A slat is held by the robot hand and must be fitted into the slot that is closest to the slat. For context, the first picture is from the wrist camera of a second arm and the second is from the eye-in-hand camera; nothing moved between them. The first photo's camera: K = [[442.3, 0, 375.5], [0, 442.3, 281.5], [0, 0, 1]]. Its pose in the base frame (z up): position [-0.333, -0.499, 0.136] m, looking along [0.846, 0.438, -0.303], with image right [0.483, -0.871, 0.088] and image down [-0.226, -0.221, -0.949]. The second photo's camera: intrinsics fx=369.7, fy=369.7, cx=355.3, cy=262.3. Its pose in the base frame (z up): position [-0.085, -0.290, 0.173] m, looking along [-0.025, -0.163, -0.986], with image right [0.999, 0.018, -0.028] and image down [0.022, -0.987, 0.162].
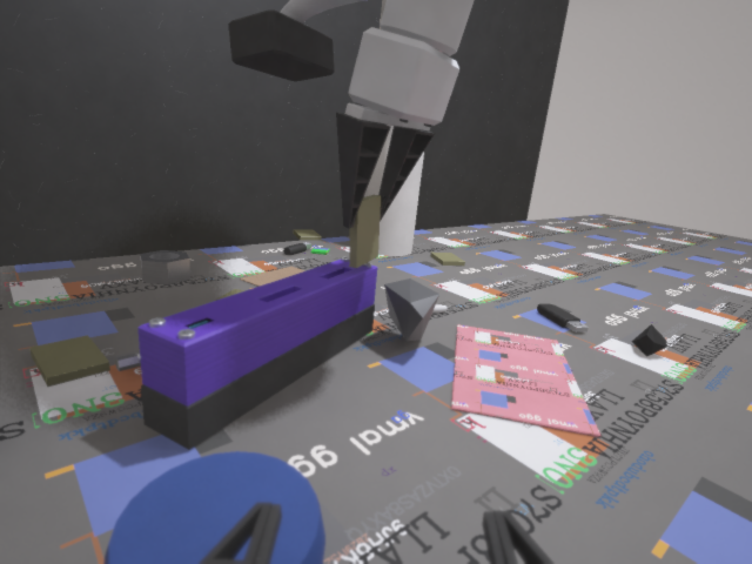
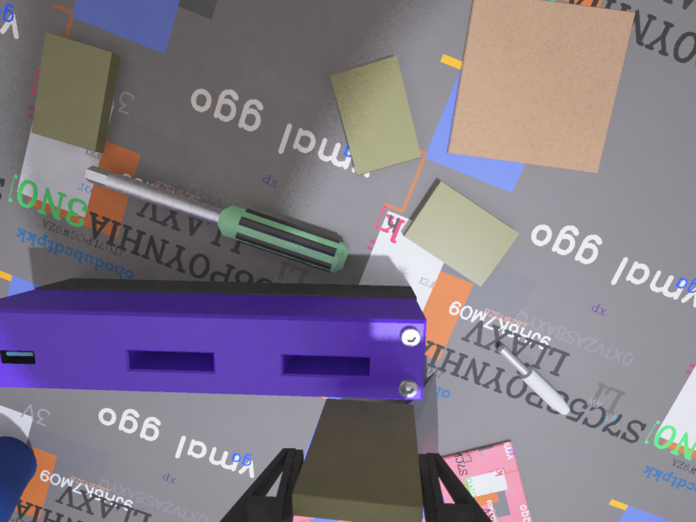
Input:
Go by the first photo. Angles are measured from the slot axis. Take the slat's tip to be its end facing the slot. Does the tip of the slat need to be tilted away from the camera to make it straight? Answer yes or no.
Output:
no
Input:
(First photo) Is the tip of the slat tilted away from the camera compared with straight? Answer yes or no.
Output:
yes
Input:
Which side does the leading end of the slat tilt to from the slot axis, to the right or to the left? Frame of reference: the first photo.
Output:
Right
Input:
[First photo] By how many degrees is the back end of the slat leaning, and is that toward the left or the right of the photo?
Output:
3°, toward the left.
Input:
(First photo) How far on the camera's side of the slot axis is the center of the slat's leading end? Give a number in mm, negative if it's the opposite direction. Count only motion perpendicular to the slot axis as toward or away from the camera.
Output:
-7
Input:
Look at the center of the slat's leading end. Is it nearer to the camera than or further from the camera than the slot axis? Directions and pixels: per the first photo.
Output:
Further
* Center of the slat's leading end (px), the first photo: (364, 261)
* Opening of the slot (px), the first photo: (336, 272)
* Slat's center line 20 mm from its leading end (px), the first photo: (365, 232)
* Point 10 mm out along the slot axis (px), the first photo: (337, 257)
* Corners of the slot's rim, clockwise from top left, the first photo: (318, 276), (344, 266), (353, 268), (327, 278)
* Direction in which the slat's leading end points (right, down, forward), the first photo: [-0.04, 0.93, 0.36]
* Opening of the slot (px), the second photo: (326, 366)
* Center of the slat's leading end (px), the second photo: (369, 408)
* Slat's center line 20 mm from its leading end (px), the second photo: (364, 446)
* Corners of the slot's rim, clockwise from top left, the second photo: (282, 355), (370, 358), (369, 377), (282, 374)
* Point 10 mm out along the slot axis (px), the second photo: (322, 379)
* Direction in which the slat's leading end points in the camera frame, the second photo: [0.11, -0.14, 0.98]
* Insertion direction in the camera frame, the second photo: [0.03, -0.16, 0.99]
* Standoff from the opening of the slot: 7 mm
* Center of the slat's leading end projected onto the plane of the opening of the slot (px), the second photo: (369, 398)
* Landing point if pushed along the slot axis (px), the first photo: (363, 271)
